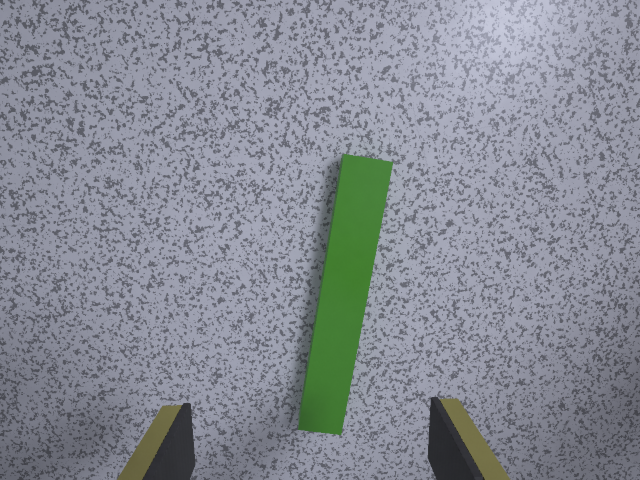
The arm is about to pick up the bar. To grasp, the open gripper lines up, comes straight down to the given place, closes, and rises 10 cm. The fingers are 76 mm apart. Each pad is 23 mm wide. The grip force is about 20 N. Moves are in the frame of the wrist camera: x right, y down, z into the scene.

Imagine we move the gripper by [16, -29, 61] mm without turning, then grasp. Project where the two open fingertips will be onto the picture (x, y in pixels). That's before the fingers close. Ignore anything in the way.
[268, 308] and [425, 305]

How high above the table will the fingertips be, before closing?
19 mm

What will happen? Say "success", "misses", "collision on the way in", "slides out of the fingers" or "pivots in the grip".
misses
